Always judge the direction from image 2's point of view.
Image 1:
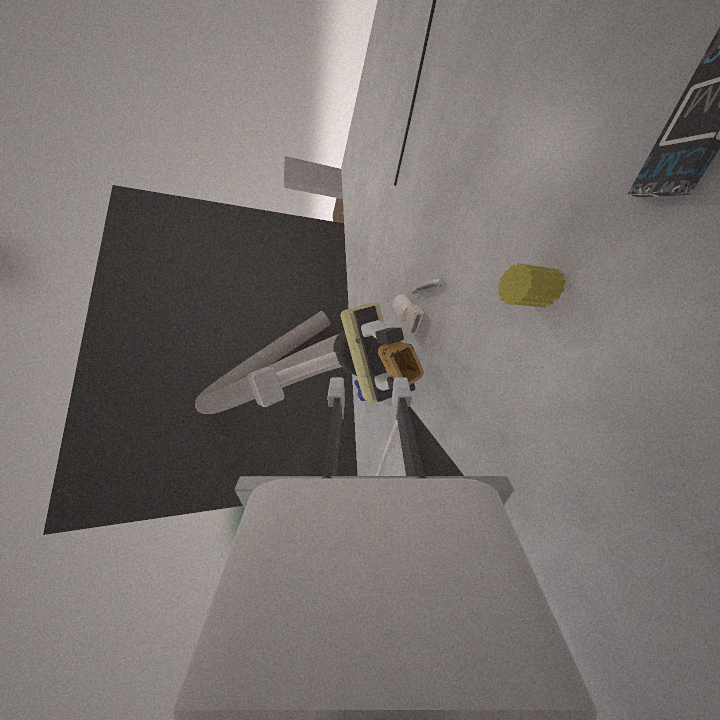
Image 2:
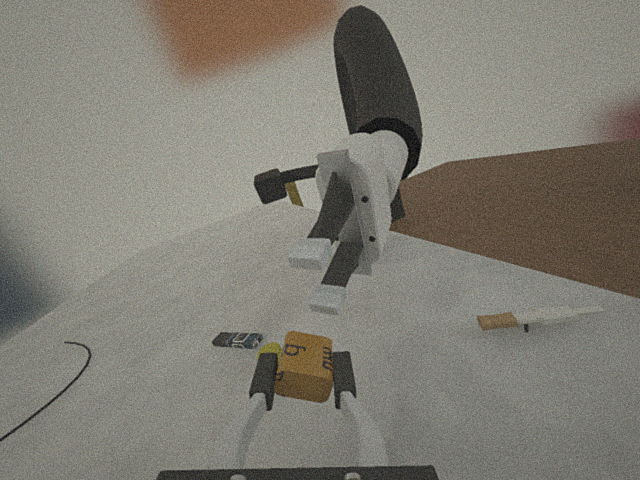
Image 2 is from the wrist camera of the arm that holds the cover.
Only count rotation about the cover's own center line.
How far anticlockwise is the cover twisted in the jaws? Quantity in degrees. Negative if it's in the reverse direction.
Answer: -13
